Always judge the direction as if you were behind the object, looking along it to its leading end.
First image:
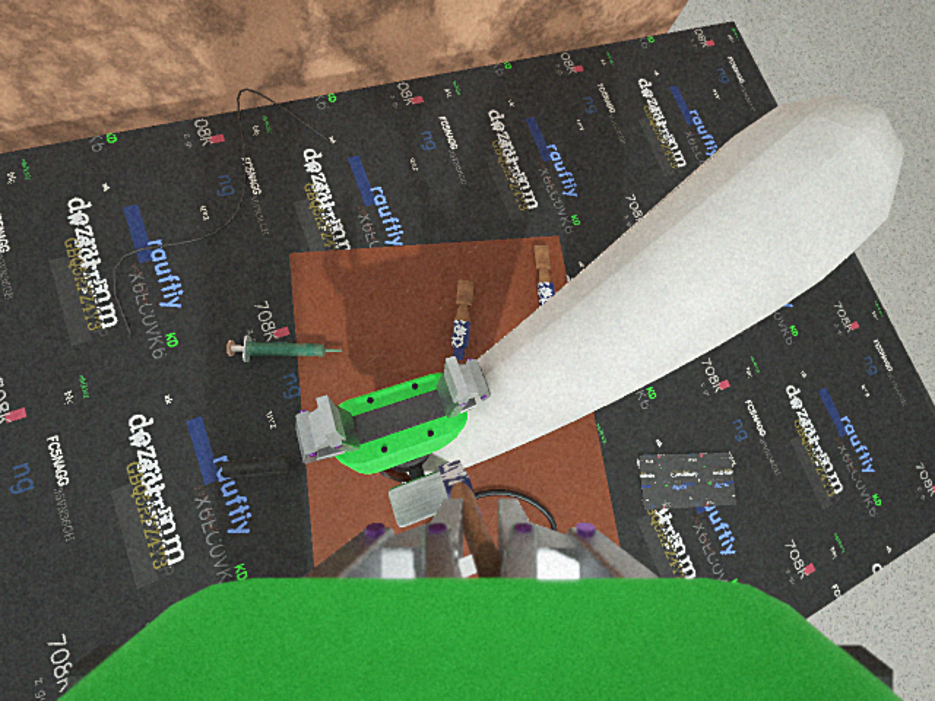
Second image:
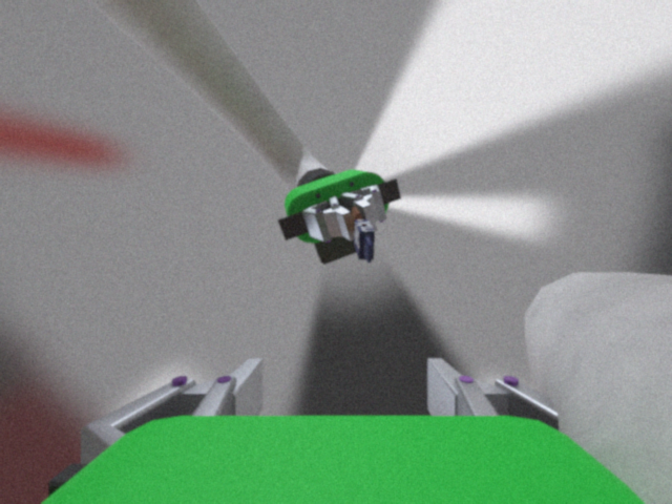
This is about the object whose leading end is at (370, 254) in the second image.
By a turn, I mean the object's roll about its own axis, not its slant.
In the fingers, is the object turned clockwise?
no
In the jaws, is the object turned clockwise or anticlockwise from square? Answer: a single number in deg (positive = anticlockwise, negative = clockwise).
17
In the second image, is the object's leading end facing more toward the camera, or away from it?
toward
